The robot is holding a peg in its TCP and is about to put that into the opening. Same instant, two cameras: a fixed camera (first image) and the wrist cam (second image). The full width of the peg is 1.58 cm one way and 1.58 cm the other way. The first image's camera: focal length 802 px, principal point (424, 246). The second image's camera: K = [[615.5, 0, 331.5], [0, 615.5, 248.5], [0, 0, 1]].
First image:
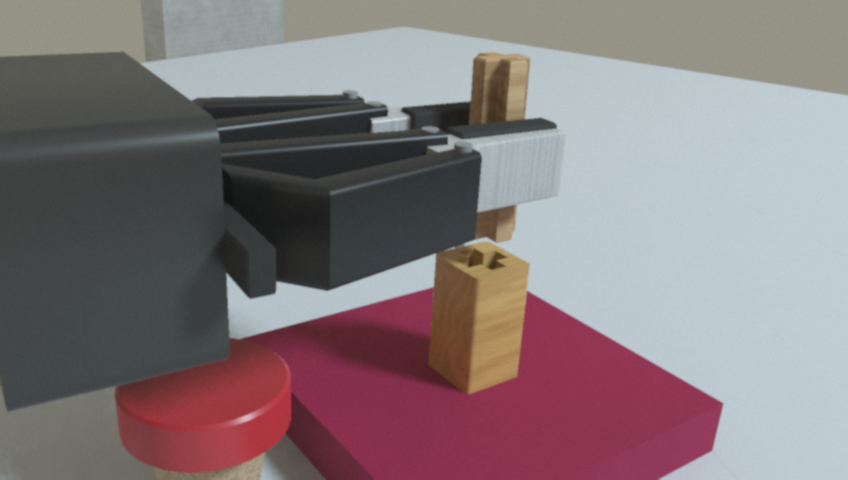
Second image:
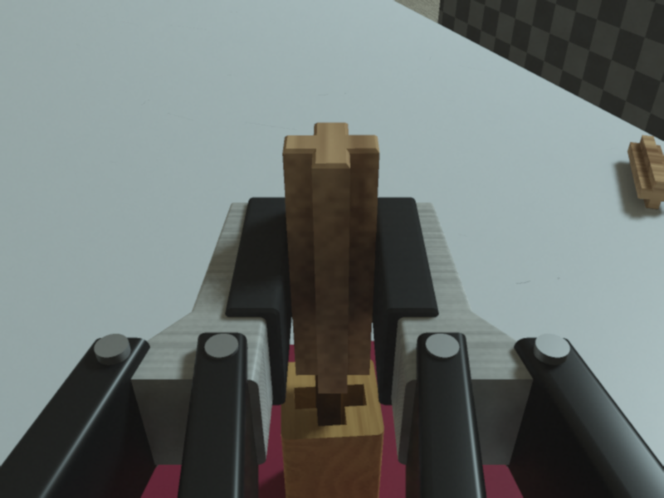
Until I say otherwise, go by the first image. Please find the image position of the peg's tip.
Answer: (488, 233)

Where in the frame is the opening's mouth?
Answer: (482, 258)

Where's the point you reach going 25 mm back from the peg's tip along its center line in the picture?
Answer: (494, 156)

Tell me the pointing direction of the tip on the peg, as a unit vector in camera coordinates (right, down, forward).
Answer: [-0.04, 0.92, 0.39]

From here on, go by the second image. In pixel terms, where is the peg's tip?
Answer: (332, 366)

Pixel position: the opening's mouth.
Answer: (329, 396)

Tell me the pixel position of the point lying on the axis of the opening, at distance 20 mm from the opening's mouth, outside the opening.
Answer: (329, 332)

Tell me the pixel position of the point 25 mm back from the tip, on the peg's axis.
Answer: (332, 278)

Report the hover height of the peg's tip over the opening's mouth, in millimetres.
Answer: 8.7

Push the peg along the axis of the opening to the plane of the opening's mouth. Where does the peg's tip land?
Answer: (332, 393)

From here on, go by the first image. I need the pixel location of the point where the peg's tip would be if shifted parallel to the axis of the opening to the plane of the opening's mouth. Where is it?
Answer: (486, 259)

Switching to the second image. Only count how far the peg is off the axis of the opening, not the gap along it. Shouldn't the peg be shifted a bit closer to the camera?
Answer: Yes

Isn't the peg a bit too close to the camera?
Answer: No

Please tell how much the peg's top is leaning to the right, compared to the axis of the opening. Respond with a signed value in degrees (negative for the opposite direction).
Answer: 0

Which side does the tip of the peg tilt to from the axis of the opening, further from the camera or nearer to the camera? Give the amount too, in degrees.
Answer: 1° further

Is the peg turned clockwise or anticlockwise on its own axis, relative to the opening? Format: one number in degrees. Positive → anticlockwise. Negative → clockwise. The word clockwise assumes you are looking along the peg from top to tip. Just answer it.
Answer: -4

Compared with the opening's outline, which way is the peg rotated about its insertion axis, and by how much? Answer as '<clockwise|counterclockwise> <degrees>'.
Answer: clockwise 4

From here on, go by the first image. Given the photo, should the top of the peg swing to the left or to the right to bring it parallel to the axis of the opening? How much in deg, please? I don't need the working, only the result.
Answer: 1° right
